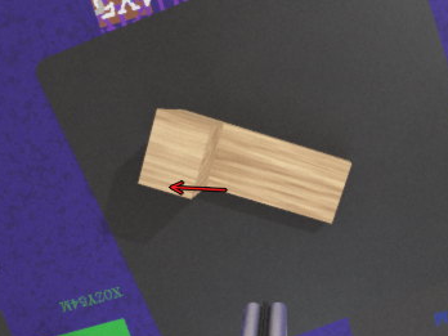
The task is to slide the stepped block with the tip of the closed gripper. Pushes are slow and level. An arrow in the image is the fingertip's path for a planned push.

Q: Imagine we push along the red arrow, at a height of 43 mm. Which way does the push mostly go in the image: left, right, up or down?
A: left

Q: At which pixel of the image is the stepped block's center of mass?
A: (228, 160)

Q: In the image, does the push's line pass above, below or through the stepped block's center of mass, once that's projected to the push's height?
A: Below it

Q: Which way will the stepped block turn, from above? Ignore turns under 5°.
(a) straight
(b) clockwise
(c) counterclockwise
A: b
